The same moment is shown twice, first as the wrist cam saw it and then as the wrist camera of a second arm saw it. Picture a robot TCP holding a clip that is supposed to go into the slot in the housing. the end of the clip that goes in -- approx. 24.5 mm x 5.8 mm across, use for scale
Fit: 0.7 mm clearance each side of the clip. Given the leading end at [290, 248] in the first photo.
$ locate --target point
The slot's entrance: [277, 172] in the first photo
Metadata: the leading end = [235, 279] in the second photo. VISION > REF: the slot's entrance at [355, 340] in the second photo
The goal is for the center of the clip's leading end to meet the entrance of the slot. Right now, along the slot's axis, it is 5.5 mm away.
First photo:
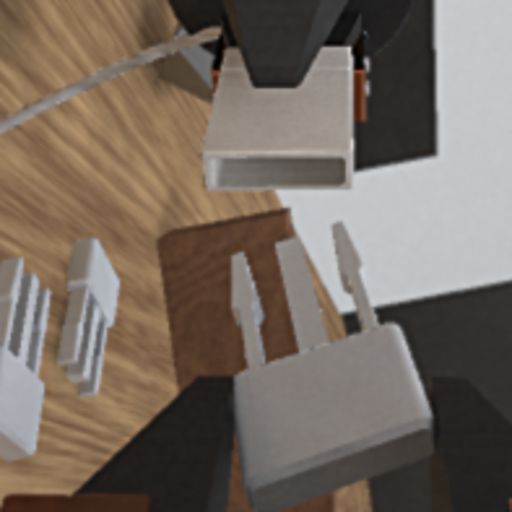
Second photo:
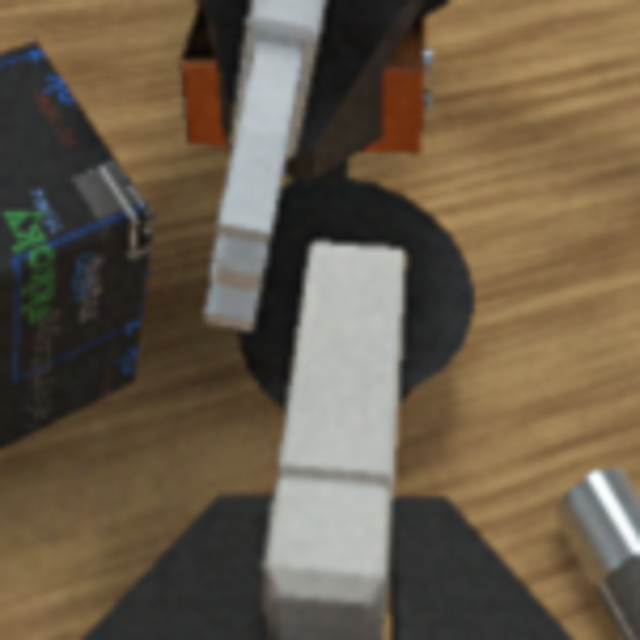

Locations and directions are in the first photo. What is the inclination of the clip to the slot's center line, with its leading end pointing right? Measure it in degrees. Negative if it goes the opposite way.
-13.4

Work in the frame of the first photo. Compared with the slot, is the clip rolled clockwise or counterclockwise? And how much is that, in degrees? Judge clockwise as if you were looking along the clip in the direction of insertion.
8.7° counterclockwise

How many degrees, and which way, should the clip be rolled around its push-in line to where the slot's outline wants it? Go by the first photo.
8.7° clockwise.

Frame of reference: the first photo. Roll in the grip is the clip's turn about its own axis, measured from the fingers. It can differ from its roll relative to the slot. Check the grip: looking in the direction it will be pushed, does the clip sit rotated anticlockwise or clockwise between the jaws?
It sits rotated anticlockwise between the jaws.

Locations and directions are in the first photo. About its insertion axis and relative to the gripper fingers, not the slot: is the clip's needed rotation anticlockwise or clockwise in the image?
clockwise

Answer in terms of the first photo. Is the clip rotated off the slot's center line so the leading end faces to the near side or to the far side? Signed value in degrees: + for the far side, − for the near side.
3.4

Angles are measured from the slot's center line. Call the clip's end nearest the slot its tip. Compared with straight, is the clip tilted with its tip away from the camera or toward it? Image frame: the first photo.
It's tilted with its tip away from the camera.

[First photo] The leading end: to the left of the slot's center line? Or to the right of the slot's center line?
Right

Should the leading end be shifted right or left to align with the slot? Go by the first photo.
Left

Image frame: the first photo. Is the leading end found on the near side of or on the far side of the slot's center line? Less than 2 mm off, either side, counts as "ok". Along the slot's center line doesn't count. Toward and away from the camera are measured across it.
Far side

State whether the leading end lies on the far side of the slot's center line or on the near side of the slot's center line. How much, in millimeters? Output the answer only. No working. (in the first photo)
13.8 mm to the far side
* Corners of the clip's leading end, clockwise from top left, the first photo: [230, 255], [342, 220], [347, 242], [237, 277]
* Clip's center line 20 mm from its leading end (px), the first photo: [311, 334]
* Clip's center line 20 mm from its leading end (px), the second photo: [264, 133]
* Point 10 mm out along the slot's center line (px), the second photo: [362, 271]
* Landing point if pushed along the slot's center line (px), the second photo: [227, 317]
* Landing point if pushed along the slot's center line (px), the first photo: [291, 227]

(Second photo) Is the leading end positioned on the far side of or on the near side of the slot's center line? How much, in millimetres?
0.4 mm to the near side

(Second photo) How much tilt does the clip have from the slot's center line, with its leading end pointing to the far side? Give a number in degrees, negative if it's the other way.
13.8

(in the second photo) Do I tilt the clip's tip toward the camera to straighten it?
Yes.
